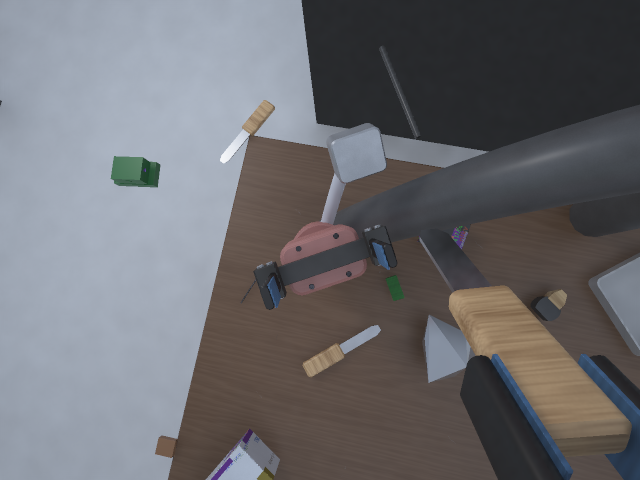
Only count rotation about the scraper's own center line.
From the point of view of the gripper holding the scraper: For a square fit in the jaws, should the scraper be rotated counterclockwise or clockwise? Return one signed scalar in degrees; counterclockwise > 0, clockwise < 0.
-7
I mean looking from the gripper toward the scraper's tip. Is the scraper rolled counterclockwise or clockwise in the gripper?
counterclockwise
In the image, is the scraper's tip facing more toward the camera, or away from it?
away
